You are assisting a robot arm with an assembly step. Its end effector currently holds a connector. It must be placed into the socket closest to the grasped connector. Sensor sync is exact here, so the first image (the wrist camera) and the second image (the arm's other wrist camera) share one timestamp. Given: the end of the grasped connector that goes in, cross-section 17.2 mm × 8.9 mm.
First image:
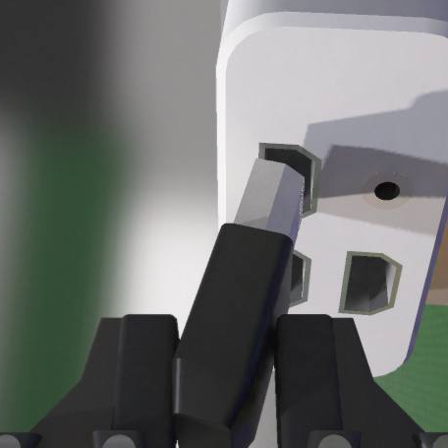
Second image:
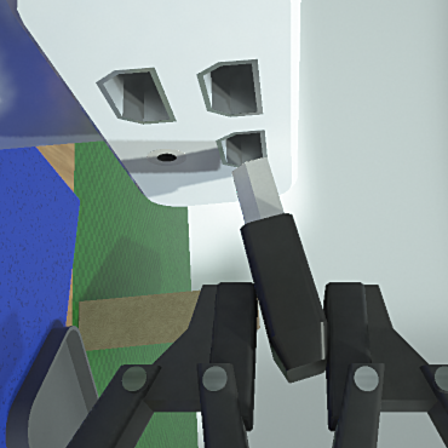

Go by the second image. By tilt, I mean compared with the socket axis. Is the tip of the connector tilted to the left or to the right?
The tip is tilted to the left.
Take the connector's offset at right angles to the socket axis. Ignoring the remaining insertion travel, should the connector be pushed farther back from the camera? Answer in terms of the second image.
No.
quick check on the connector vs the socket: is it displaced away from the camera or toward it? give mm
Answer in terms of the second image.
away from the camera, 3.3 mm
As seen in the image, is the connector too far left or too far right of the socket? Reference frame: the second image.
Too far right
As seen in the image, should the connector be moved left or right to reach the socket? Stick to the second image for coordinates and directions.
Left
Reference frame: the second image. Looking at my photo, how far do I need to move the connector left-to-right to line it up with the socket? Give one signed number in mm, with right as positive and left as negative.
-1.7 mm
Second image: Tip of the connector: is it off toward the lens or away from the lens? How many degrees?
Away from the lens, 8°
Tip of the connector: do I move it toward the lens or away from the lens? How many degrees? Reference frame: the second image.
Toward the lens, 8°
